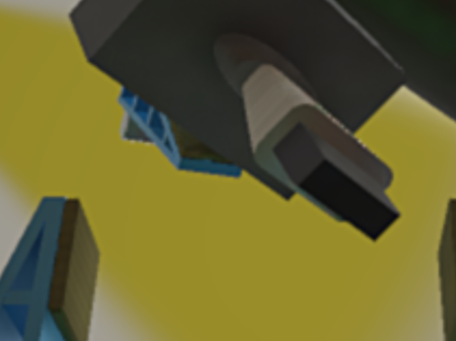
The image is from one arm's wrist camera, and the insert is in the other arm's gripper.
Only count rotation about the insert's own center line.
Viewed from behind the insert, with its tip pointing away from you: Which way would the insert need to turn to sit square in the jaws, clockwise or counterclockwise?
clockwise
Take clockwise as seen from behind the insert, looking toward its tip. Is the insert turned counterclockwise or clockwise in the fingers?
counterclockwise
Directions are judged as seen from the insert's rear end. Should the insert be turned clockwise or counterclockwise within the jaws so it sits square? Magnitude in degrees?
clockwise, 28 deg
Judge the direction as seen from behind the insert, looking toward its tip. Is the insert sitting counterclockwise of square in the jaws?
yes
